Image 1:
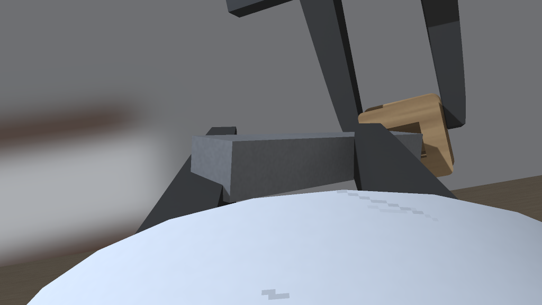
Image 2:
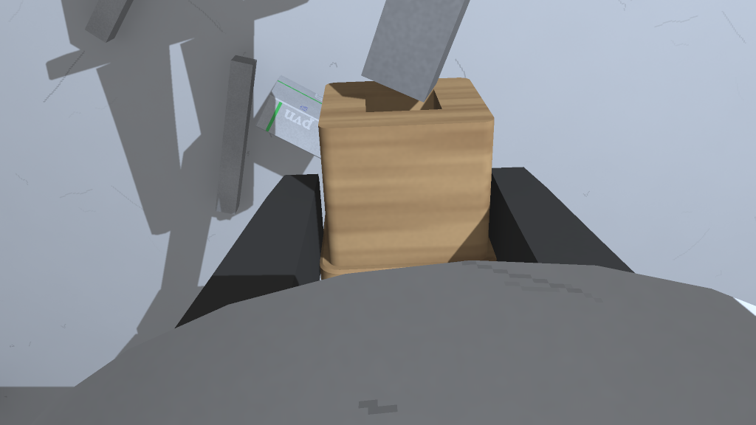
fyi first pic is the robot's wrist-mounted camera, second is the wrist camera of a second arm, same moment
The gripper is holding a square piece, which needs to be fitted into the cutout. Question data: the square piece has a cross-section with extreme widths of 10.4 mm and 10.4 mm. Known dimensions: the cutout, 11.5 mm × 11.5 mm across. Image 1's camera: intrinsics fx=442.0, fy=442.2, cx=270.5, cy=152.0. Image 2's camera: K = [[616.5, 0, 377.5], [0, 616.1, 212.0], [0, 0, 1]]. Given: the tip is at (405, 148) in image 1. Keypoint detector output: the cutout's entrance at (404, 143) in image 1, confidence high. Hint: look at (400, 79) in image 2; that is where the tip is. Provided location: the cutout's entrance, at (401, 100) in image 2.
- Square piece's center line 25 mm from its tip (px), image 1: (366, 152)
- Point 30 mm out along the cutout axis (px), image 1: (398, 152)
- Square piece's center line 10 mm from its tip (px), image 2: (422, 19)
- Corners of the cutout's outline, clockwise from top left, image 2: (365, 91), (433, 89), (442, 109), (365, 112)
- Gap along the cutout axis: 3 mm
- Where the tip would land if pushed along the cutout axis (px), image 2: (400, 97)
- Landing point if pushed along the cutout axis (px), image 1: (405, 148)
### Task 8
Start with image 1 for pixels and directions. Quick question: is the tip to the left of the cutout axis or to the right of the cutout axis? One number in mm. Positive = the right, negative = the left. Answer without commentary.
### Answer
0
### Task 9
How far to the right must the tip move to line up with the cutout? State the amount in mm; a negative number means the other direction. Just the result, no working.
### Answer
0
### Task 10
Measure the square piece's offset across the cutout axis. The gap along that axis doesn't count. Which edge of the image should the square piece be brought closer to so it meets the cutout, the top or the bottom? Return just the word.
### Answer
top
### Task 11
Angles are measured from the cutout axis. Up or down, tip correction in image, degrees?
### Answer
Up 2°
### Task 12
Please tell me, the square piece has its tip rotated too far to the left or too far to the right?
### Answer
Too far to the right.
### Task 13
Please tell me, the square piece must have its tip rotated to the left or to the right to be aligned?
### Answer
To the left.
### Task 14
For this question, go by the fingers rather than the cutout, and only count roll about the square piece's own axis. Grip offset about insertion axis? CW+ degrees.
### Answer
+6°
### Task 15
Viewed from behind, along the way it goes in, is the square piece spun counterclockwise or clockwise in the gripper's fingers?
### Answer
clockwise
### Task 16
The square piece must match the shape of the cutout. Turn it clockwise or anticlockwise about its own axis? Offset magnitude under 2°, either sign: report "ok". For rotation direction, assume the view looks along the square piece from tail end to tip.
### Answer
Anticlockwise
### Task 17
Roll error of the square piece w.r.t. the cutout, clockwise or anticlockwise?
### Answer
Clockwise
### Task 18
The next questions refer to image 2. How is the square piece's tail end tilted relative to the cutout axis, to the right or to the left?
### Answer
Right
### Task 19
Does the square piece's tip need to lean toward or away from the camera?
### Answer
It needs to lean toward the camera.
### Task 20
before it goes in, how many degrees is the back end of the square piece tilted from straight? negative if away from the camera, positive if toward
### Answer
+6°
